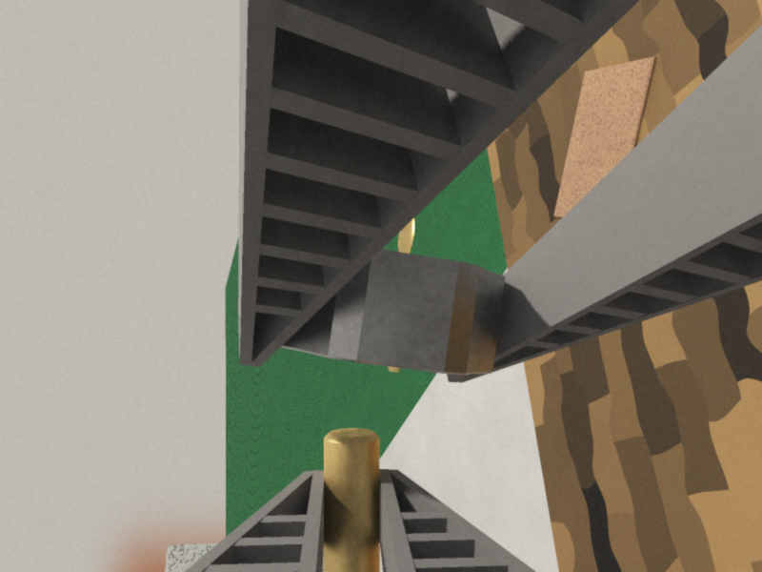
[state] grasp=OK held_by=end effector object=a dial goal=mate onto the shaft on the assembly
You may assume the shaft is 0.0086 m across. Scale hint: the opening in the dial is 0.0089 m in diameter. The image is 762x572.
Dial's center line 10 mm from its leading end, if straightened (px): (378, 293)
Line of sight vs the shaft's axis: 79°
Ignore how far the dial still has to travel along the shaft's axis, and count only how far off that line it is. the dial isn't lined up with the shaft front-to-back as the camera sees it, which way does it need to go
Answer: forward, toward the camera
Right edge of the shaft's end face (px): (374, 432)
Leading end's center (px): (378, 356)
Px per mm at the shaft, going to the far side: 1.3
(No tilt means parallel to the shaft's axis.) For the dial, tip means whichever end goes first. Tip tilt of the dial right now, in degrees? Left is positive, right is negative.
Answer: +8°
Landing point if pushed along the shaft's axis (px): (378, 430)
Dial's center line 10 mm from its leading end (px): (387, 293)
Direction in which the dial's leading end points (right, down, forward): [-0.14, 0.99, -0.05]
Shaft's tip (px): (351, 432)
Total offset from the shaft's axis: 4.4 mm
